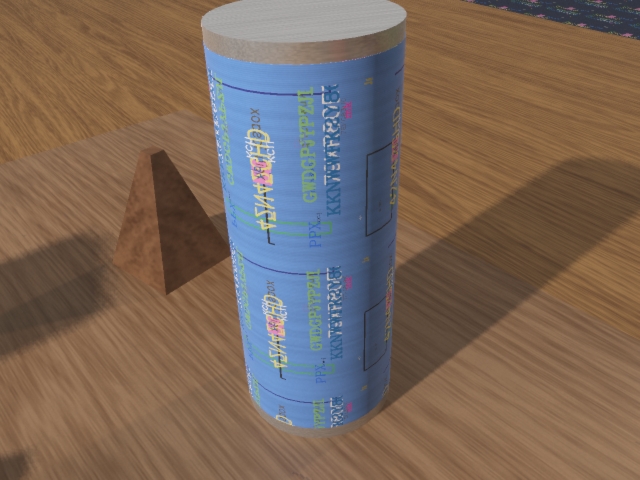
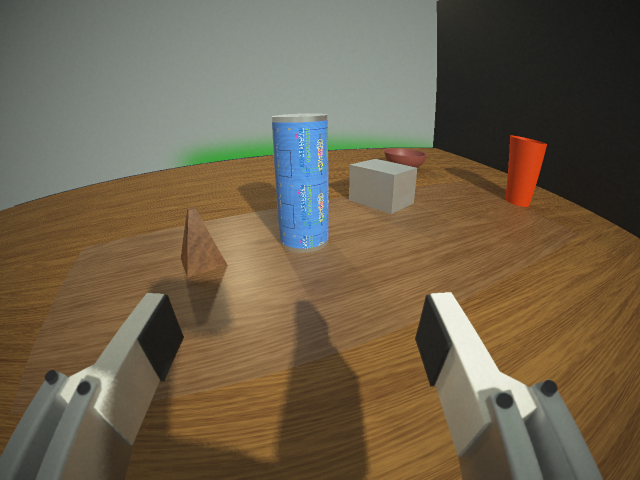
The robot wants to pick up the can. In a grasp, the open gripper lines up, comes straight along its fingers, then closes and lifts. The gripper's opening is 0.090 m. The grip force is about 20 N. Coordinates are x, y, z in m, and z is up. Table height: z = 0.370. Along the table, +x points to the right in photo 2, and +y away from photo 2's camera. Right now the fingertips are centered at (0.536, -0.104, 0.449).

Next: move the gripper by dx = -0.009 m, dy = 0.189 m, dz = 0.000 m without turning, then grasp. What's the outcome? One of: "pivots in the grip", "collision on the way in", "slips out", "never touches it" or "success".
slips out
